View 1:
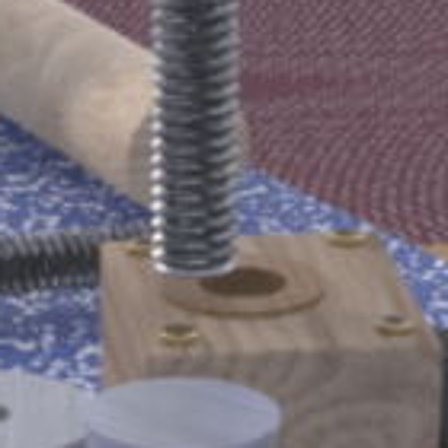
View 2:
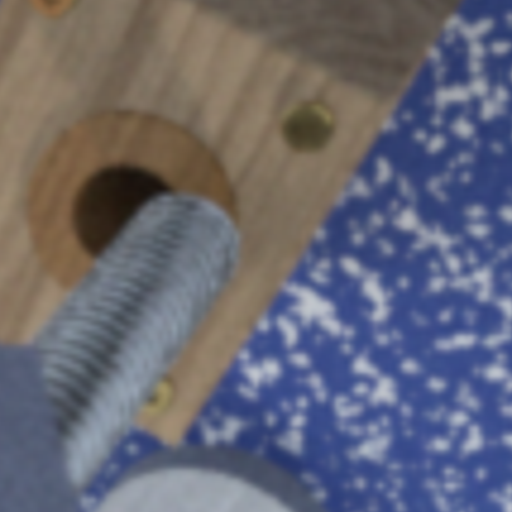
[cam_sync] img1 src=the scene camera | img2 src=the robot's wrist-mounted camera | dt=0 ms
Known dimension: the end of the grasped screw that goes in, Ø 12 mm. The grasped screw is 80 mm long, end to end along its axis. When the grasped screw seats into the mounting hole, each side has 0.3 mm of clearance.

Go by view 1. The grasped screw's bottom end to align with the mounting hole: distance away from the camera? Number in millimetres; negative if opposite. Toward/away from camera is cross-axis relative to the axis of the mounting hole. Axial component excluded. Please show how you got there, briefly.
View 1: leading end at [195, 266], mounting hole at [242, 282]
View 2: leading end at [185, 243], mounting hole at [127, 219]
Let g be the gap along the axis, d the offset away from view 1's camera, and s the offset to the right in view 1
s ≈ -6.5 mm
In view 1 it looks 2.1 mm out along the axis: 0.94 g + 0.35 d = 2.1
In view 2 it looks -2.1 mm out along the axis: 0.46 g + 0.88 d + 0.07 s = -2.1
Solving: g = 3.6 mm, d = -3.8 mm
Answer: 3.8
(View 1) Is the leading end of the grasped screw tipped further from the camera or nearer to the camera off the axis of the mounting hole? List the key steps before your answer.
If it were straight, the grasped screw would be seen about 70° from end-on
It's seen about 72° from end-on
Its back end leans 72 - 70 = 2° further from the camera, so its leading end points nearer to the camera
Answer: nearer
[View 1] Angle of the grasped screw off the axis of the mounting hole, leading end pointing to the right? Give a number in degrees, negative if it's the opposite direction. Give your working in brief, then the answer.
Leading end at [195, 266]
30 mm back along its center line: [195, 59]
If it were straight, that would be at [198, 62]
The difference has a component of 3.4 px to the left
At about 7.43 px/mm, that's 3.4 / 7.43 = 0.5 mm
Its back end leans asin(0.5 / 30) = 1° that way, so its leading end points to the right
Answer: 1
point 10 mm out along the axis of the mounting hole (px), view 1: [243, 215]
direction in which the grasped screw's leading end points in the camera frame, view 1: [0.07, 0.93, 0.37]
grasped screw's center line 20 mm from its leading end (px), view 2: [122, 326]
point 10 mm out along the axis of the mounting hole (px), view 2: [95, 253]
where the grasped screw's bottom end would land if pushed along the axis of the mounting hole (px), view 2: [196, 231]
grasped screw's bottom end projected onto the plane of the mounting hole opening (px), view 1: [194, 291]
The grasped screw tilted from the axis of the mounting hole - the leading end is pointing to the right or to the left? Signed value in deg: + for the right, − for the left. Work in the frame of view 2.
0
